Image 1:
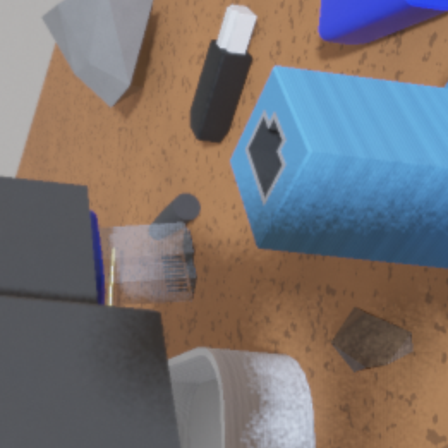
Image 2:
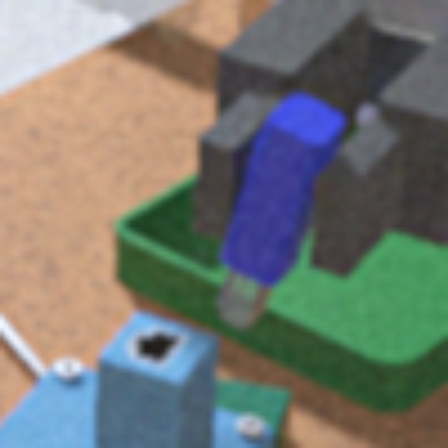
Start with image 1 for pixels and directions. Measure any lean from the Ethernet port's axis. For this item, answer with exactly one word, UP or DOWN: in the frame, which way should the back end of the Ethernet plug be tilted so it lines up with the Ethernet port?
UP
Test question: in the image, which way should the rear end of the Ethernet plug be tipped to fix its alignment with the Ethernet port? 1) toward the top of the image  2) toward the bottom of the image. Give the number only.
1
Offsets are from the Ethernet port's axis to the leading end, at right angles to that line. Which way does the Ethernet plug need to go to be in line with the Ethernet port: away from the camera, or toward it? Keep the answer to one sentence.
It needs to go toward the camera.
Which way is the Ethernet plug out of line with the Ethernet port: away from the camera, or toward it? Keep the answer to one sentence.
It is out of line away from the camera.
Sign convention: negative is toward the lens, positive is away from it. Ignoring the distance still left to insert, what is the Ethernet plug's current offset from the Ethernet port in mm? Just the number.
4.1
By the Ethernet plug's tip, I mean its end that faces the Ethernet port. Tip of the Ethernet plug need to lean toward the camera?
No
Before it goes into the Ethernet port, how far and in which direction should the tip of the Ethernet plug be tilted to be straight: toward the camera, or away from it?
9° away from the camera
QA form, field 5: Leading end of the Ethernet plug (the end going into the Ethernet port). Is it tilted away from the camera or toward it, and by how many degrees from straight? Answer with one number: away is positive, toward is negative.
-9°
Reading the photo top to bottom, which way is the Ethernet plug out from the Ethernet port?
Toward the bottom
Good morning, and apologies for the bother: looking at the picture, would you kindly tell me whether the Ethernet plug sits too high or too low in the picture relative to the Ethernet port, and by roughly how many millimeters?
Too low, by 18.6 mm
